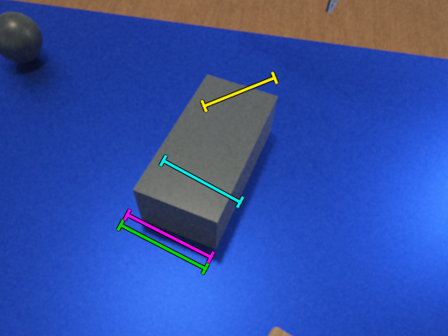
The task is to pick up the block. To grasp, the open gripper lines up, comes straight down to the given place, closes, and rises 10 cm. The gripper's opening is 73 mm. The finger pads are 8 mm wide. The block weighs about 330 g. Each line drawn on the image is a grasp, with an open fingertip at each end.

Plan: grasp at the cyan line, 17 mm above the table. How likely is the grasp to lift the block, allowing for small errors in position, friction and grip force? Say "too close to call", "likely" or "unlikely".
likely
